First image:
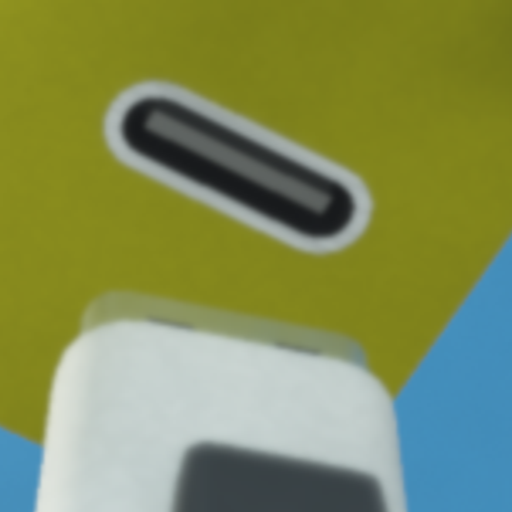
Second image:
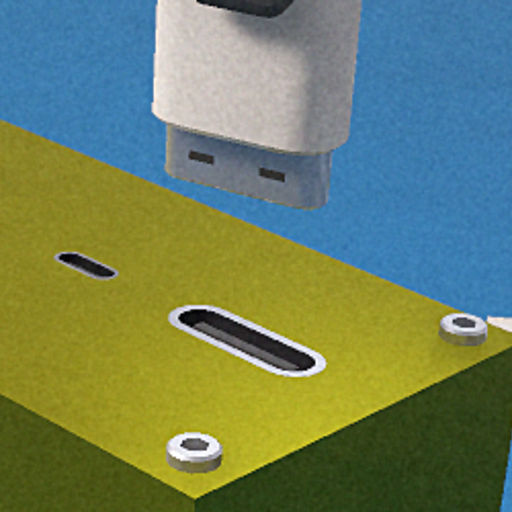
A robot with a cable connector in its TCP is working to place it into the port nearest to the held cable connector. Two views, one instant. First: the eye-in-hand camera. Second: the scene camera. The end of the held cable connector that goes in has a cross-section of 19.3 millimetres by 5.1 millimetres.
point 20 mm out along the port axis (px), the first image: (238, 326)
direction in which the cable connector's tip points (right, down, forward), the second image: [-0.08, 0.86, 0.50]
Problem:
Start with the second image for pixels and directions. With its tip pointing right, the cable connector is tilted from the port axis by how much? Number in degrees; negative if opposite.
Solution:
0
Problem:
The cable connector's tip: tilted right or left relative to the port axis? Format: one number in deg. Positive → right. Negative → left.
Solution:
0
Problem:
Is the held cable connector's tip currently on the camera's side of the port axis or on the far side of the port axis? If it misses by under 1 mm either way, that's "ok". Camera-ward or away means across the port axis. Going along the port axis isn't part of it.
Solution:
camera's side
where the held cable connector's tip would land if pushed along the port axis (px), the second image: (234, 345)
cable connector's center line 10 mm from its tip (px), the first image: (224, 440)
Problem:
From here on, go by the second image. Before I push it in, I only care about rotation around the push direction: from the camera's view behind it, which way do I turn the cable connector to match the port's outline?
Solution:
Clockwise
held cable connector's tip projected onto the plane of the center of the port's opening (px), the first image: (227, 189)
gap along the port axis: 19.2 mm
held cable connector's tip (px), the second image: (245, 186)
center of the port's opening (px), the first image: (239, 168)
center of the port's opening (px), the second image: (245, 339)
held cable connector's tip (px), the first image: (225, 342)
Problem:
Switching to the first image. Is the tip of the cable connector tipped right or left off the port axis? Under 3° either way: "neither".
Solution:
neither
